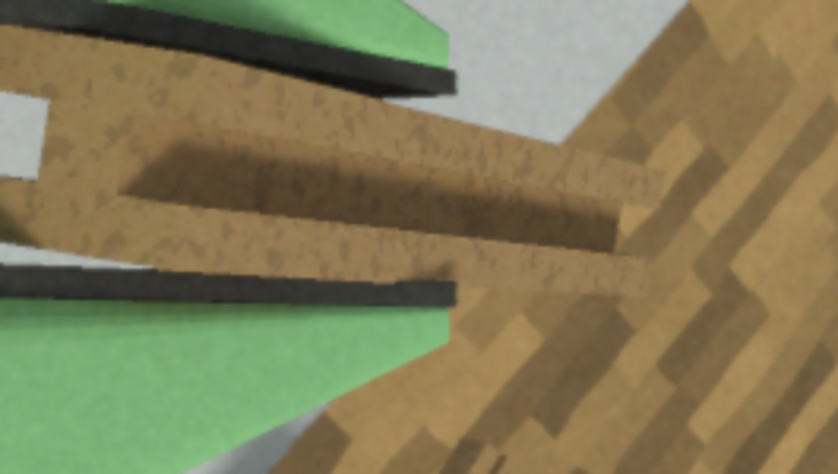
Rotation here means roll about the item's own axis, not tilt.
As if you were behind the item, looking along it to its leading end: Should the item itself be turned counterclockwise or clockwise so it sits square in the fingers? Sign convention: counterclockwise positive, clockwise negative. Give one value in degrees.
9
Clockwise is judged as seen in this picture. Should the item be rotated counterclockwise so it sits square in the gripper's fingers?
yes
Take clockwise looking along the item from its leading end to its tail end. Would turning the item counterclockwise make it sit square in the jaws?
no
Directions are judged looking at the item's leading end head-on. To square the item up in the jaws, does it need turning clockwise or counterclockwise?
clockwise
